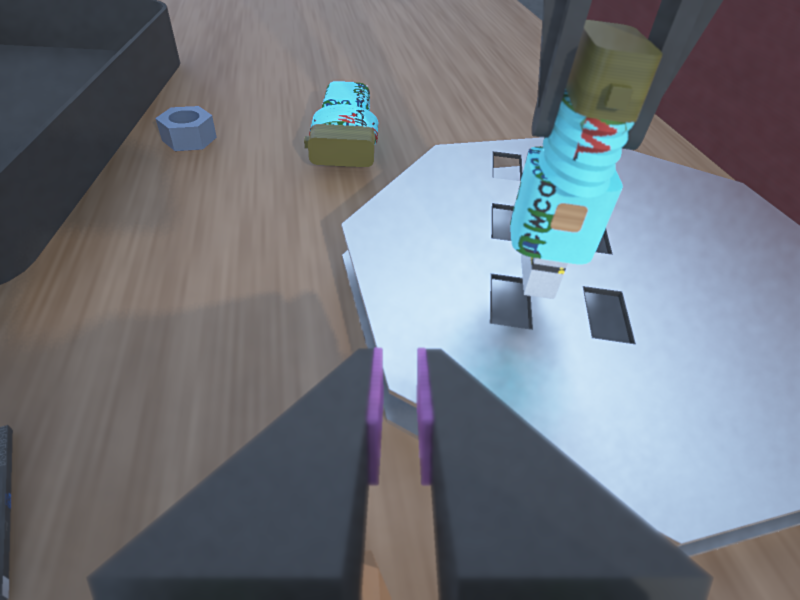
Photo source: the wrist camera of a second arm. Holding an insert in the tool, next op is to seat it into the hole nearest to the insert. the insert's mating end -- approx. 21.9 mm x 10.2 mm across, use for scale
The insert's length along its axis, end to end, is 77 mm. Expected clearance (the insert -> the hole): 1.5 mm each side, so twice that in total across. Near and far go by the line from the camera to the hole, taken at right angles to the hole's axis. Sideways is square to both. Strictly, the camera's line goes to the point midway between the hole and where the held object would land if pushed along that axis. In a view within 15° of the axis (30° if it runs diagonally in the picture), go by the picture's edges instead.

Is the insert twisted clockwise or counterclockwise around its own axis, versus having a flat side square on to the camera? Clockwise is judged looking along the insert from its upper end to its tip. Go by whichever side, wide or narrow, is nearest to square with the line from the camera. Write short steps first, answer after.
Across its tip, its midline runs from [522, 276] to [550, 280]
Square to the camera, that would run from [522, 274] to [550, 282]
So it's rolled about 15° counterclockwise
=> counterclockwise

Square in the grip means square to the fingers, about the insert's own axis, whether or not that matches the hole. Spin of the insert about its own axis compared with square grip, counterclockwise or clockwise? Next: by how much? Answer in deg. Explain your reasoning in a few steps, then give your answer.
Across its tip, its midline runs from [522, 276] to [550, 280]
Square in the fingers, that would run from [522, 276] to [550, 280]
So it's rolled about 0°
=> 0°

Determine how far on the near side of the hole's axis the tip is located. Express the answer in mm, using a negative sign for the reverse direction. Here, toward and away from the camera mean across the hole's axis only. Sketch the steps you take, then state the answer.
Tip at [536, 278], hole at [510, 300]
Gap along the axis ≈ 10.3 mm
Pushed straight in, it lands at [529, 299]
Its miss has a component of 6.0 px to the far side
Scale that way ≈ 1.85 px/mm
Offset = 6.0 / 1.85 = 3.2 mm
=> -3.2
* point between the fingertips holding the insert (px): [581, 140]
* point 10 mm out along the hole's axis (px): [516, 279]
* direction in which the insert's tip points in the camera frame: [-0.09, 0.76, 0.64]
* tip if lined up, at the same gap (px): [517, 279]
